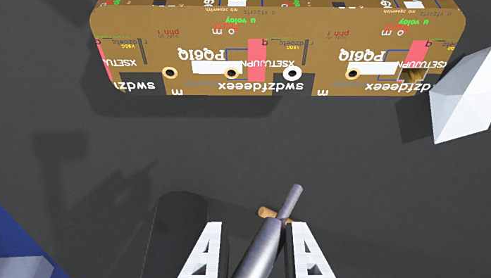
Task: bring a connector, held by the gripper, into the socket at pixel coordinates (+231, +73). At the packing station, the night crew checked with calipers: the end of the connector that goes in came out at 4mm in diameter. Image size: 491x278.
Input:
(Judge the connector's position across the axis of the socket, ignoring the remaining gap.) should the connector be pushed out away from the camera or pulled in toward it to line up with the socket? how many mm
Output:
pulled in toward the camera, 2 mm

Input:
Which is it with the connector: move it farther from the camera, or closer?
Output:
Move it closer to the camera, 2 mm.

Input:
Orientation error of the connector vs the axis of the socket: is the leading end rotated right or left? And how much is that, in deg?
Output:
Right, 29°

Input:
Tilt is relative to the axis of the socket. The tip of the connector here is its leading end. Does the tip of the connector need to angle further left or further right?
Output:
Further left

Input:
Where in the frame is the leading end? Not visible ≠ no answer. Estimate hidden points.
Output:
(298, 186)

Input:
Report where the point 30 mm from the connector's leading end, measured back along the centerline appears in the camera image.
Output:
(260, 256)

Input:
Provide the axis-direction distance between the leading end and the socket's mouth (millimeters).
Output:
65 mm

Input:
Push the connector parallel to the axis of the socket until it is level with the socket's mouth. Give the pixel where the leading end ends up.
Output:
(286, 73)

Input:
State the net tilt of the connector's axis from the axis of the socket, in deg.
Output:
29°
